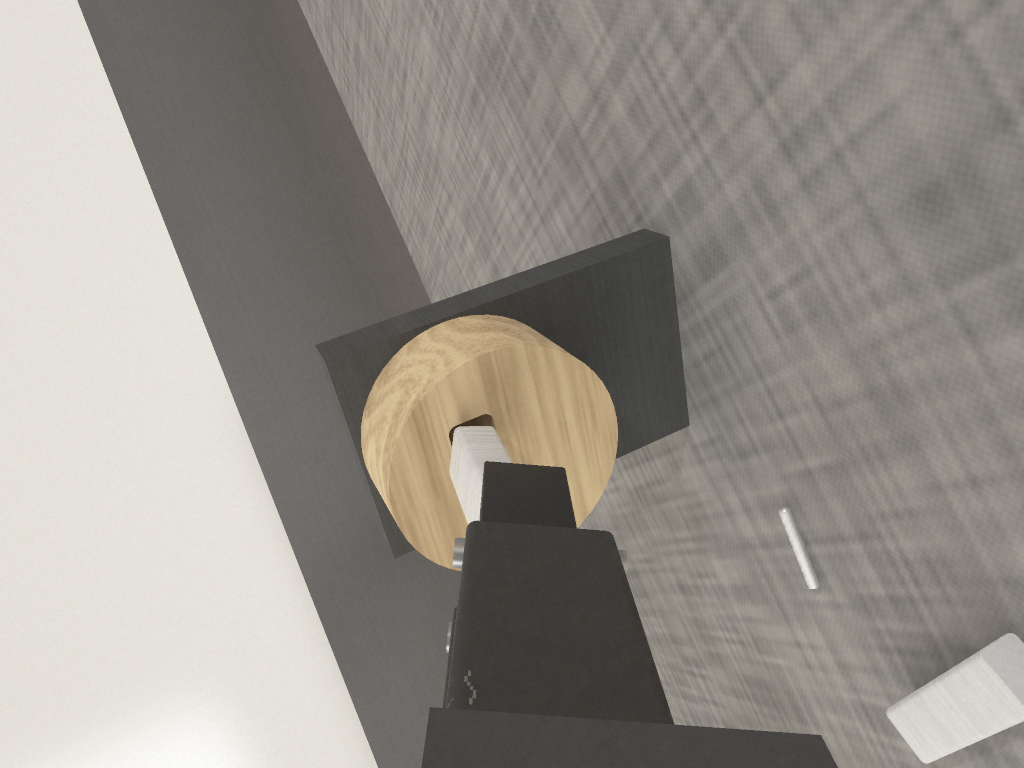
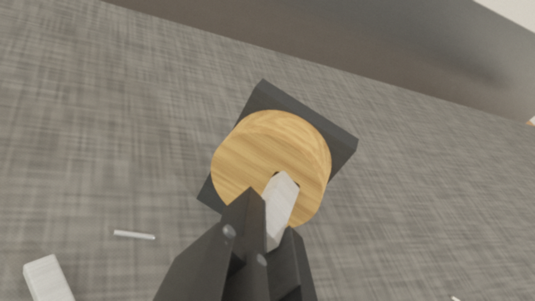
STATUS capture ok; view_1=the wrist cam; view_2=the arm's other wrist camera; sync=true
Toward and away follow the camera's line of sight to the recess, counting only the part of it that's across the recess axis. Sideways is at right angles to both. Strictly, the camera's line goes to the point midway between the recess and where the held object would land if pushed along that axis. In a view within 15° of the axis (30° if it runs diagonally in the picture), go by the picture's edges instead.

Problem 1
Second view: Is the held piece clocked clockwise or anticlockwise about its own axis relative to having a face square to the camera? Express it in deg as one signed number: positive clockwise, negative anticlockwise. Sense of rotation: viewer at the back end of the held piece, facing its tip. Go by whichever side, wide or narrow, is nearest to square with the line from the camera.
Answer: +29
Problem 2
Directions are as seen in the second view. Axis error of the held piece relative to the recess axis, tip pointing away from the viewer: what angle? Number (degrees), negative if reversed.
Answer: +9
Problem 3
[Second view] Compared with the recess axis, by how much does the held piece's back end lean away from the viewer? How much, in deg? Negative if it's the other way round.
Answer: -9
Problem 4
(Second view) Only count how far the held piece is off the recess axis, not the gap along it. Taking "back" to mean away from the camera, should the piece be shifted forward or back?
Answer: back
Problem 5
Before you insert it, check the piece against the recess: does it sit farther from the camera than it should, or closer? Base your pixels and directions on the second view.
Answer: Closer
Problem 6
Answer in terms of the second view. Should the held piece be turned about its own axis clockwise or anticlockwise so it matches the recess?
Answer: anticlockwise
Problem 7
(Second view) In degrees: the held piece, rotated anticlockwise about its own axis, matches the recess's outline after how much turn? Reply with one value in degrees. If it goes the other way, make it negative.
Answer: +19
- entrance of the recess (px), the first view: (476, 446)
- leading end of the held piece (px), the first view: (472, 451)
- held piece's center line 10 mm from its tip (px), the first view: (480, 469)
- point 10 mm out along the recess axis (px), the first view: (489, 462)
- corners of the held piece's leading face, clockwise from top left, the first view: (454, 425), (496, 425), (489, 475), (448, 476)
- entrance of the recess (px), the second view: (283, 184)
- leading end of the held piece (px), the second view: (284, 184)
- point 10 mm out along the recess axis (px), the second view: (279, 194)
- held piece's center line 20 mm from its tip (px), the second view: (277, 201)
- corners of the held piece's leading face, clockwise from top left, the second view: (269, 179), (283, 169), (300, 189), (285, 199)
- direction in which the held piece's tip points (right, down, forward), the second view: [0.28, -0.39, 0.88]
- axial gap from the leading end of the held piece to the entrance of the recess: 1 mm
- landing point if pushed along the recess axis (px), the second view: (285, 183)
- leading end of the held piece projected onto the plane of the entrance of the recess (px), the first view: (470, 449)
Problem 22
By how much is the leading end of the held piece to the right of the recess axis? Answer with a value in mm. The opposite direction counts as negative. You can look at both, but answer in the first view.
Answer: -2
